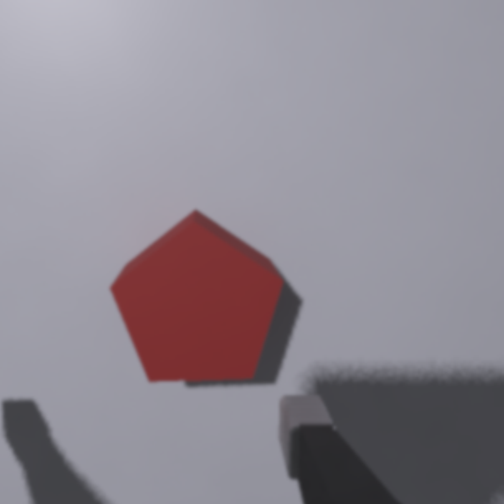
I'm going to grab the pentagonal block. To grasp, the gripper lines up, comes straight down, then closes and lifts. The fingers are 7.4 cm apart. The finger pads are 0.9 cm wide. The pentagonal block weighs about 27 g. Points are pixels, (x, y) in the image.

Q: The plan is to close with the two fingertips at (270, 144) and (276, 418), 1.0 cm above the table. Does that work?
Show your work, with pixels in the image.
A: Way in: clear.
The fingers overlap it by 1.9 cm from their tips.
They meet a corner or a slope.
That's too steep for friction to hold.
Answer: No
